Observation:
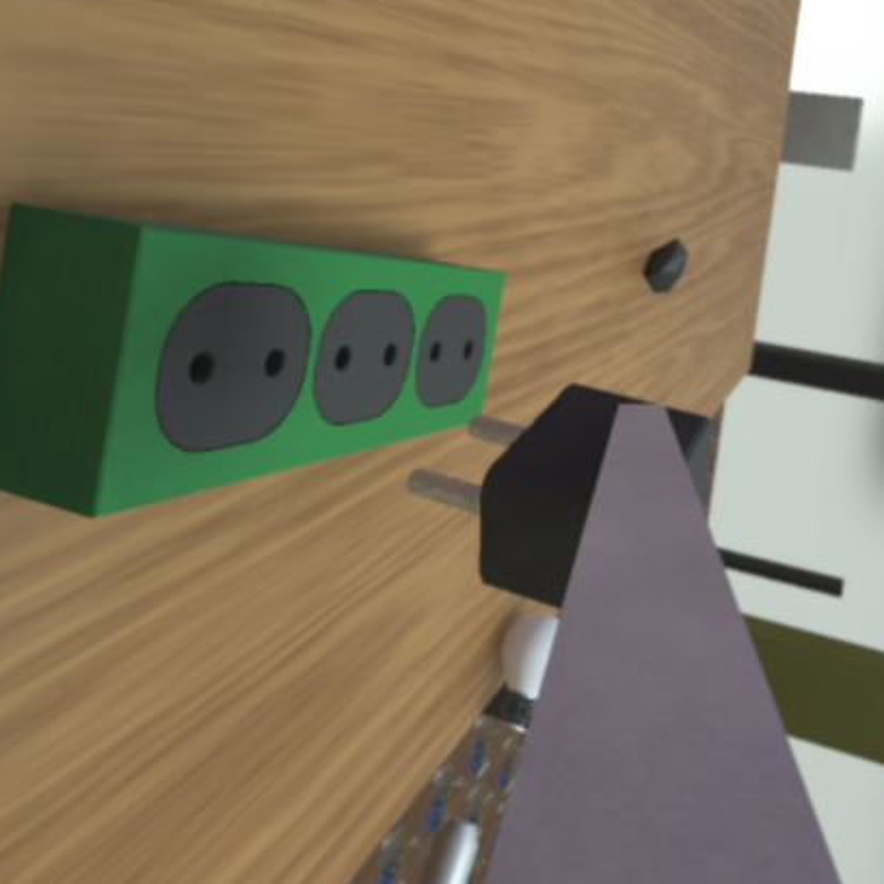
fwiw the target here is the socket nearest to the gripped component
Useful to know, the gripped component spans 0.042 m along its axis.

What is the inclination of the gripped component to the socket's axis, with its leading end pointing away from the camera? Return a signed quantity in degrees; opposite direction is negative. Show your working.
If it were straight, the gripped component would be seen about 64° from end-on
It's seen about 64° from end-on
Its tail end leans 64 - 64 = 0°
Answer: 0
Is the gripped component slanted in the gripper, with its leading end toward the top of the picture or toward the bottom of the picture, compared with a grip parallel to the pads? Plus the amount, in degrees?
4 degrees up
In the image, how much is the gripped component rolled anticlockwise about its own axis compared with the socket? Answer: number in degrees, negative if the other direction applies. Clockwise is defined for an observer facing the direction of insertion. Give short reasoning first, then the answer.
Across its leading end, its midline runs from (444, 440) to (444, 461)
Matched to the socket, that would run from (446, 439) to (441, 462)
So it's rolled about 22° anticlockwise
Answer: +22
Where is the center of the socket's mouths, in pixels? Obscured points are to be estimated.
(241, 365)
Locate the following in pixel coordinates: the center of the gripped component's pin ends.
(444, 450)
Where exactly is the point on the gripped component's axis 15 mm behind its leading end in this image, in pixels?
(522, 473)
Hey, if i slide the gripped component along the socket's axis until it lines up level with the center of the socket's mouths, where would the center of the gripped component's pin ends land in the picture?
(234, 399)
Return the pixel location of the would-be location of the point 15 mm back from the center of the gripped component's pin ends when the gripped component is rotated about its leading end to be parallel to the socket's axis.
(523, 470)
